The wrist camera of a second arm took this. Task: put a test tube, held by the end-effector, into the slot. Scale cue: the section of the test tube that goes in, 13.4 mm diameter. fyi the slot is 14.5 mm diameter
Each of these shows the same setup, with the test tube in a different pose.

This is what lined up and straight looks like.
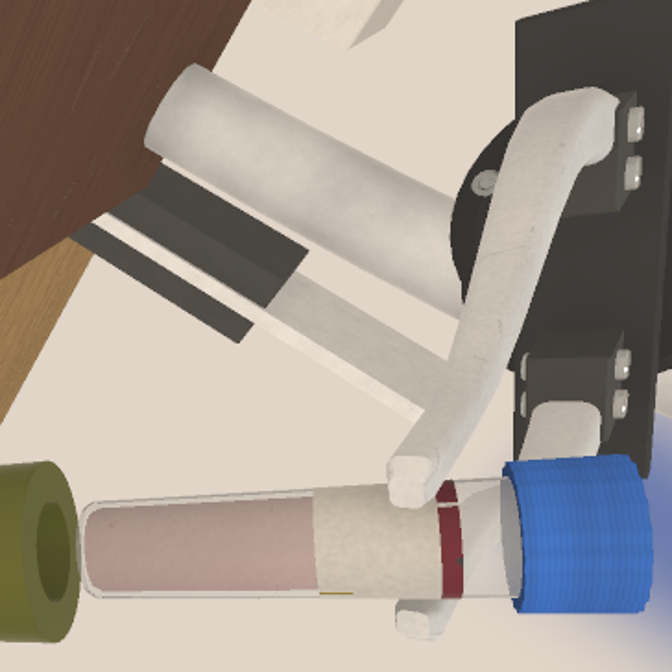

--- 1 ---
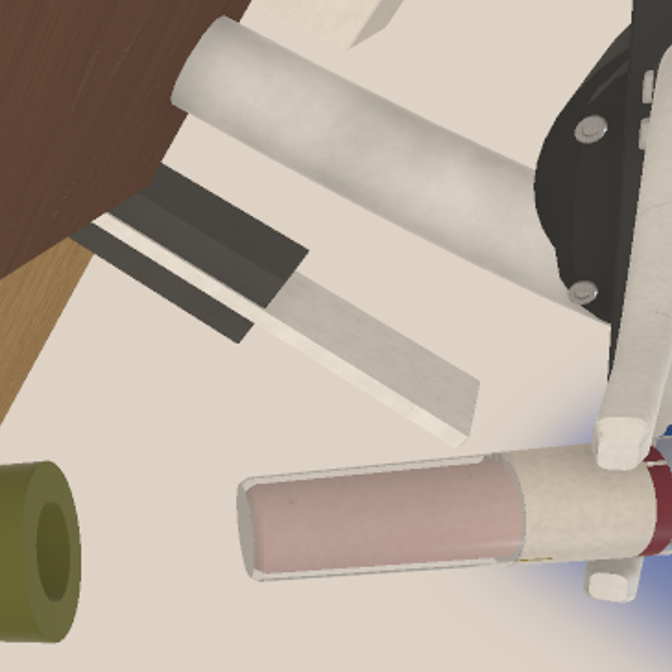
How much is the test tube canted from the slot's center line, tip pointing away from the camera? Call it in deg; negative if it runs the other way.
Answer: -14.6
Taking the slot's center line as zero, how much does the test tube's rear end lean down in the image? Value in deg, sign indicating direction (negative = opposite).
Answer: -2.8

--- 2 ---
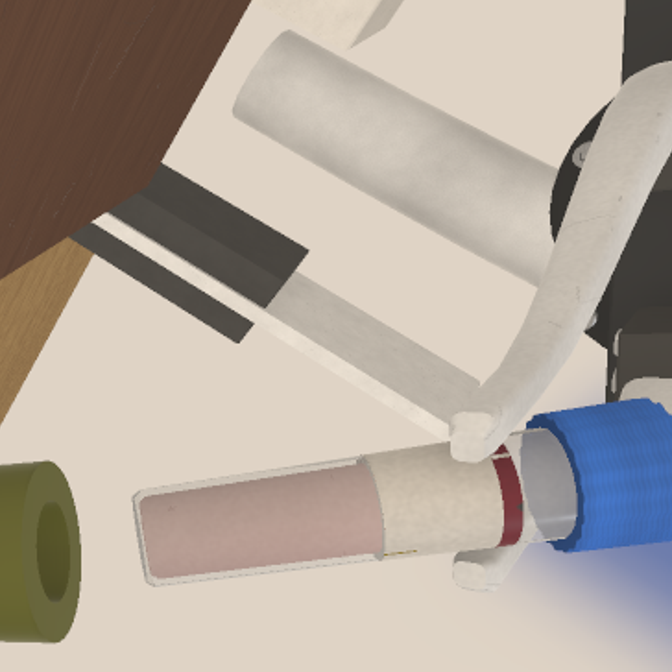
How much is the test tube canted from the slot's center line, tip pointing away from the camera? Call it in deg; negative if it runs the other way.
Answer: -10.4
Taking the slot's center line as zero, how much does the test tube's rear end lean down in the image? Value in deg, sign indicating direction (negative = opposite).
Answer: -6.0

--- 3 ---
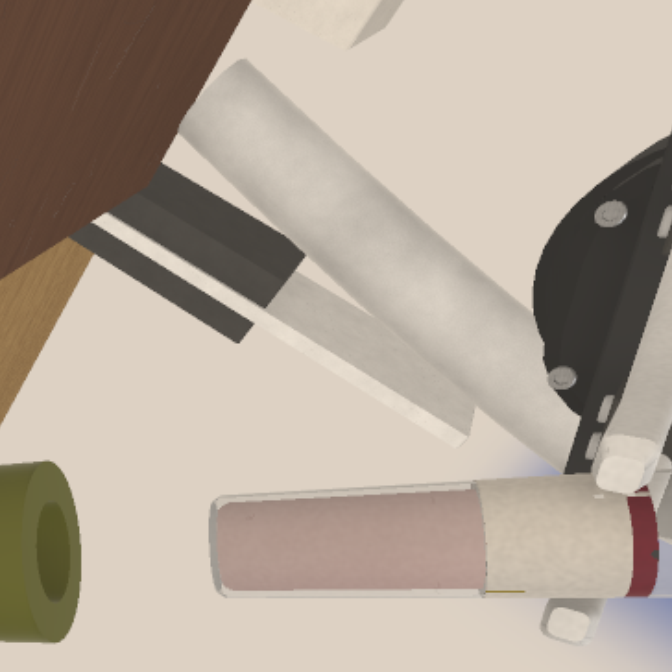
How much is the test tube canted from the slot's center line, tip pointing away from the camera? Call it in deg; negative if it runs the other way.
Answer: -0.8
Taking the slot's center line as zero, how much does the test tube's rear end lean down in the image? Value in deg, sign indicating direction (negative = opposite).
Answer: -0.1
